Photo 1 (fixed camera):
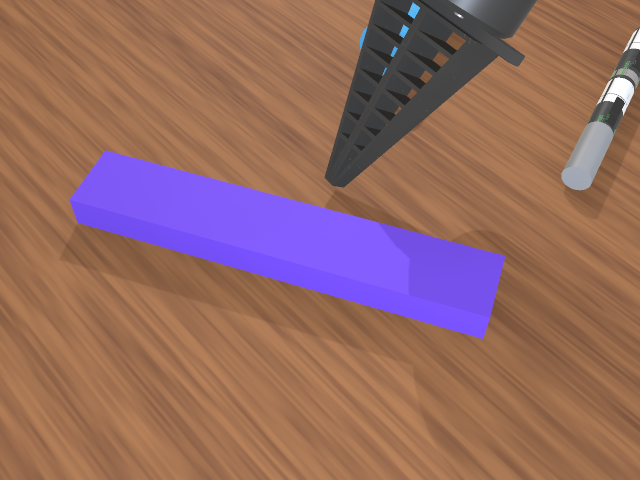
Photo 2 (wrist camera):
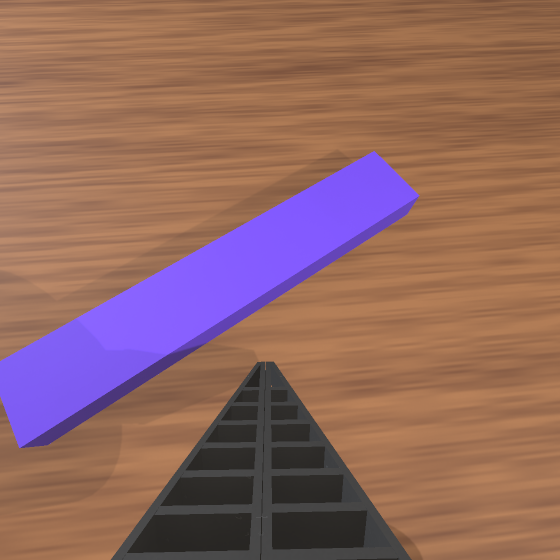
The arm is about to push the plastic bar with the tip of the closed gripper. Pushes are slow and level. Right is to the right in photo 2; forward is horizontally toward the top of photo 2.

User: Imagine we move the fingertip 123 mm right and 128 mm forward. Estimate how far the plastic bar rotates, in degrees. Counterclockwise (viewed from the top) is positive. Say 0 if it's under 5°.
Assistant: 0

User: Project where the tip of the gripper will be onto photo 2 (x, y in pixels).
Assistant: (468, 158)

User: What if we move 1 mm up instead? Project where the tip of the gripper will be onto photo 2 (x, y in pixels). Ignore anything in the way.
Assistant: (265, 370)

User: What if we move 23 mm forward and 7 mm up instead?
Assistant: (266, 318)
